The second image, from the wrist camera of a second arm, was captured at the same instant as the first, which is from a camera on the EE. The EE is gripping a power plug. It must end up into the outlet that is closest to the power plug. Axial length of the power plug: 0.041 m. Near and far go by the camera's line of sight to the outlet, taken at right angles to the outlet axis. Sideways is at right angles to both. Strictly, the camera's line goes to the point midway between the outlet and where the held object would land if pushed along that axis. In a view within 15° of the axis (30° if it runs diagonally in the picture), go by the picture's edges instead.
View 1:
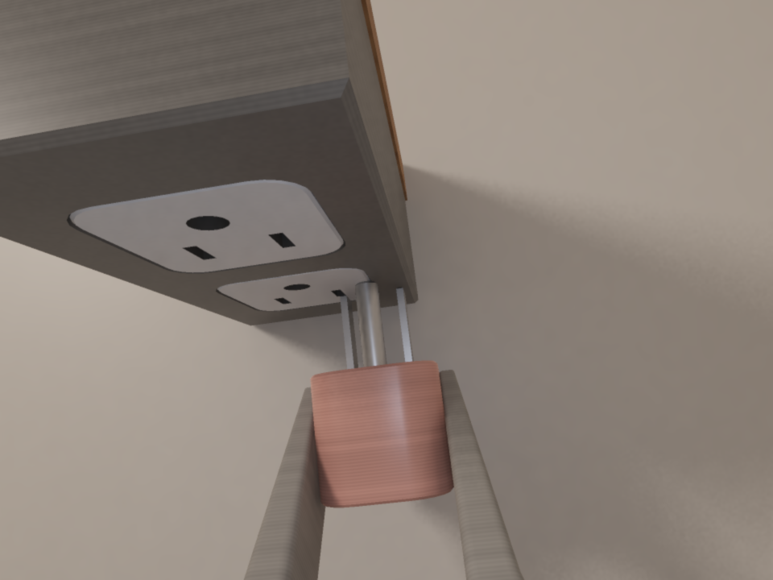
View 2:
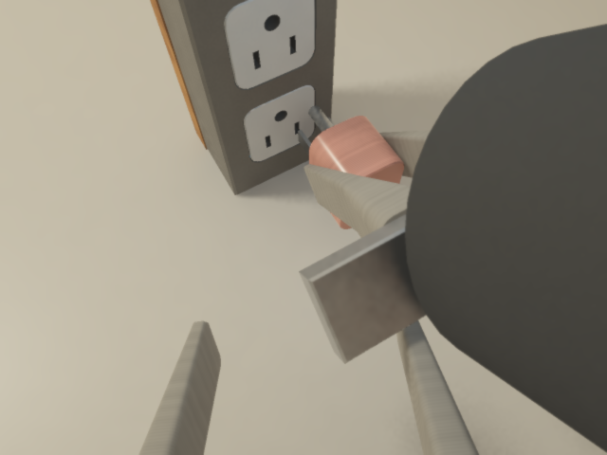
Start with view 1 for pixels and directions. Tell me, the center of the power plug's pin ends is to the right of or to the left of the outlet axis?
Right
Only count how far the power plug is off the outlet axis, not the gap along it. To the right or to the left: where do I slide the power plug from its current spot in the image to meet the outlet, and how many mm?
To the left, 14 mm
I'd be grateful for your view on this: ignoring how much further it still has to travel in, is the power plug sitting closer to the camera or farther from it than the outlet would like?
farther
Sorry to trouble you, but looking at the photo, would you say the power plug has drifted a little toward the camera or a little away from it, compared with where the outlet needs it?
away
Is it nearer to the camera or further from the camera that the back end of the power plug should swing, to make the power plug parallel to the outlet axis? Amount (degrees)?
0°
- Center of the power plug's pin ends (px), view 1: (369, 288)
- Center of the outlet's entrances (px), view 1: (304, 292)
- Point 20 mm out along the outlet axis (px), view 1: (313, 387)
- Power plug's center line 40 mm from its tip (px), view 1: (391, 480)
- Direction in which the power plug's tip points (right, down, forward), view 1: [-0.12, -0.97, 0.22]
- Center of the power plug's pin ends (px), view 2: (313, 119)
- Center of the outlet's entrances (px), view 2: (281, 126)
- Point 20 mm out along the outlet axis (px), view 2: (308, 164)
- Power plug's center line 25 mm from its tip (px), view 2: (347, 165)
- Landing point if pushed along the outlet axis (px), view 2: (312, 119)
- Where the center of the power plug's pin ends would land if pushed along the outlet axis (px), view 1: (369, 288)
